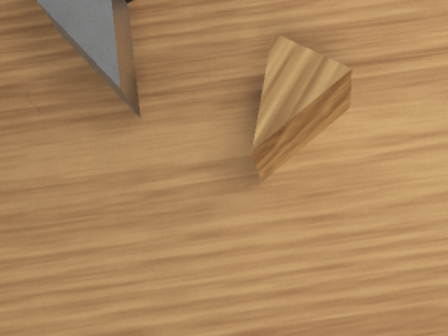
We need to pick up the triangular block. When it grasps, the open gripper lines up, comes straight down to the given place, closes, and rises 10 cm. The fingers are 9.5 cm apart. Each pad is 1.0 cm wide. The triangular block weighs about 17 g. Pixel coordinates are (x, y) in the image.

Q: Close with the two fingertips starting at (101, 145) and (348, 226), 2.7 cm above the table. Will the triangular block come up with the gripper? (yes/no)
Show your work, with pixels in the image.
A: Way in: clear.
Between the pads: nothing. They close 0.7 cm to the side of it.
Answer: no
